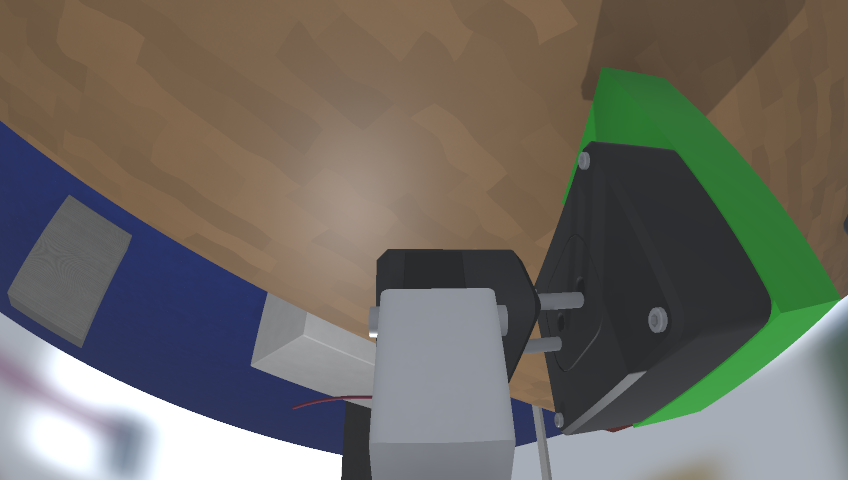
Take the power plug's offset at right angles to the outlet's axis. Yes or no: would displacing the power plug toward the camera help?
No
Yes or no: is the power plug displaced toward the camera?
Yes
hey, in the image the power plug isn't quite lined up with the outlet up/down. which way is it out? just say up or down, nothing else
down
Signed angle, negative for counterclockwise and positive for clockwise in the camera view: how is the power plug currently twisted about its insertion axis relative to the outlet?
-11°
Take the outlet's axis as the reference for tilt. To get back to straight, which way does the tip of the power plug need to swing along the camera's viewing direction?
Toward the camera
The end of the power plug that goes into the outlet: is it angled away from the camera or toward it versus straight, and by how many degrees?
Away from the camera, 7°
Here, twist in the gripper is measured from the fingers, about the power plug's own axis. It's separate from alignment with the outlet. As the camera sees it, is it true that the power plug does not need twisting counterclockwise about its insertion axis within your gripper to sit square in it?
Yes
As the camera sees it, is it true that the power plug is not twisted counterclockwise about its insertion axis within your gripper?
No
